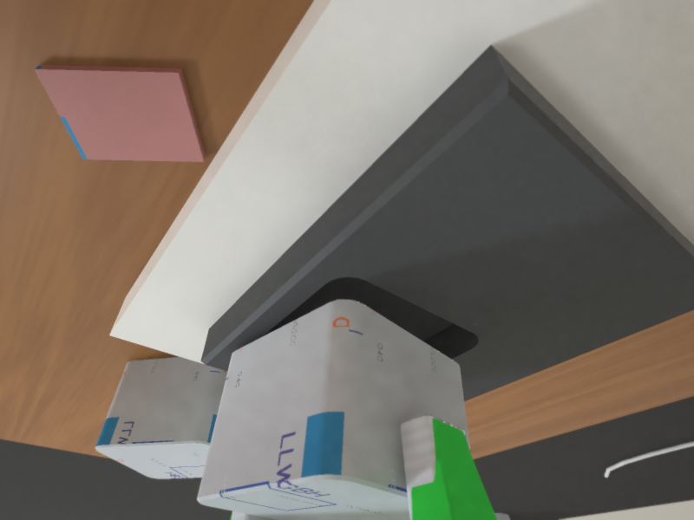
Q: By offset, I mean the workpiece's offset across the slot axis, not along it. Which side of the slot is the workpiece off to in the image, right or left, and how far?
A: Left, 5 mm
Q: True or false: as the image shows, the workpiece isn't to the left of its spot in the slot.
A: False
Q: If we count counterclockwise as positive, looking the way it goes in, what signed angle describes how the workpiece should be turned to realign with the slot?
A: 8.4°
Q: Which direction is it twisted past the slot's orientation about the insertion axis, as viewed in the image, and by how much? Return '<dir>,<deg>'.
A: clockwise,8.4
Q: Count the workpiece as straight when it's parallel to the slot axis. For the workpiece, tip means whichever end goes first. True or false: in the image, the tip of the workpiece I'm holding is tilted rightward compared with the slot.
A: True
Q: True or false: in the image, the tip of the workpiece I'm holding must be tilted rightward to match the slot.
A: False
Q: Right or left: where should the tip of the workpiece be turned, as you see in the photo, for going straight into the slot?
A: left
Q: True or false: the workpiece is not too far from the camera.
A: False
